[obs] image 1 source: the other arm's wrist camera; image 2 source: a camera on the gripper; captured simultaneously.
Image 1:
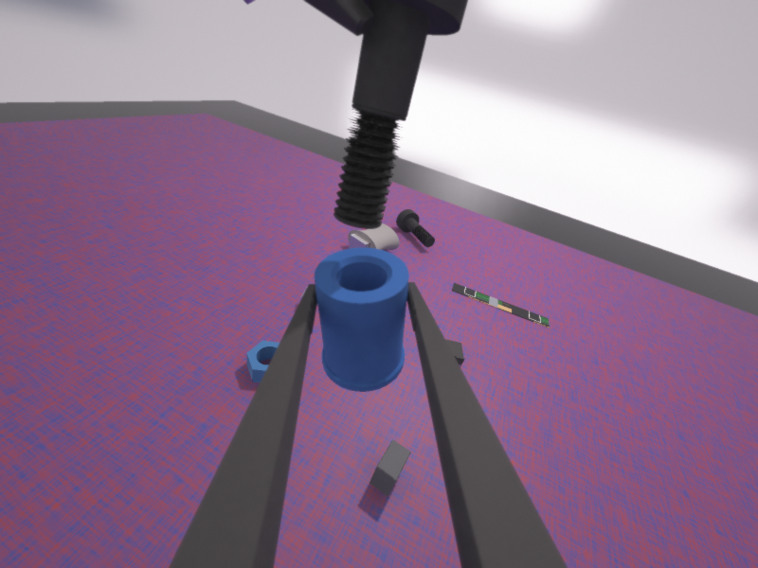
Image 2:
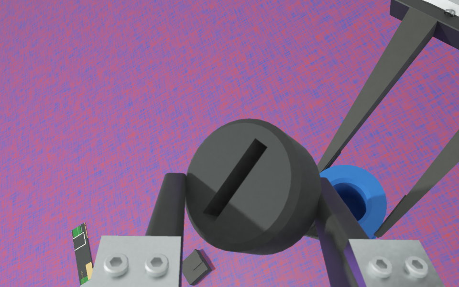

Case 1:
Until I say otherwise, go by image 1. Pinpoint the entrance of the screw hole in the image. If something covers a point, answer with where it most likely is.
(361, 272)
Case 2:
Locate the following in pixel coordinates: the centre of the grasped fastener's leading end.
(357, 220)
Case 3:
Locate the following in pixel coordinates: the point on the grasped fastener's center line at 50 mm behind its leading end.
(387, 74)
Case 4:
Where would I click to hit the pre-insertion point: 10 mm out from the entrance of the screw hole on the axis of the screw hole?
(361, 250)
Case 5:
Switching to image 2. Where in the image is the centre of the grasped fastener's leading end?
(330, 219)
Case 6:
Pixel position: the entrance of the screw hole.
(345, 202)
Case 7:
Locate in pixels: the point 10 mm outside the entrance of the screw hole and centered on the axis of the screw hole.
(345, 199)
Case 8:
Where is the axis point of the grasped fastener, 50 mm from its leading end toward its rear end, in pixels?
(283, 200)
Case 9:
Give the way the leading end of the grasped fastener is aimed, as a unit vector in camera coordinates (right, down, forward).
[0.52, 0.28, 0.81]
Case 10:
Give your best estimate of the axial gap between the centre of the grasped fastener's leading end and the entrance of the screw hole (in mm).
17 mm
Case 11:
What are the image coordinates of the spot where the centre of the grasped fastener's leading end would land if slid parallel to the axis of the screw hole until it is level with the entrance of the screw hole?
(332, 223)
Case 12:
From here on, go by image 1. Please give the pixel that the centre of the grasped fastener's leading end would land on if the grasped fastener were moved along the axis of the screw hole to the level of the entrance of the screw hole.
(358, 255)
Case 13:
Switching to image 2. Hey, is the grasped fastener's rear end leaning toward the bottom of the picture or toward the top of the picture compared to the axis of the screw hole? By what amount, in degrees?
up, 1 degree
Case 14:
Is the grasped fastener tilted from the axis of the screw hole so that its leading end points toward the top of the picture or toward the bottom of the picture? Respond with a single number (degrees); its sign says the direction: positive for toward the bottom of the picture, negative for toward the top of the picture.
1
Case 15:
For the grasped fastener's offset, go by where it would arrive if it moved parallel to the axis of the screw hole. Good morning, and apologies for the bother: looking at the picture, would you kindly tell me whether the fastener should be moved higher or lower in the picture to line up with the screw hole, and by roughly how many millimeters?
Higher, by 10 mm
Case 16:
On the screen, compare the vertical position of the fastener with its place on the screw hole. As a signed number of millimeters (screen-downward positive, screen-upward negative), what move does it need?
-10 mm
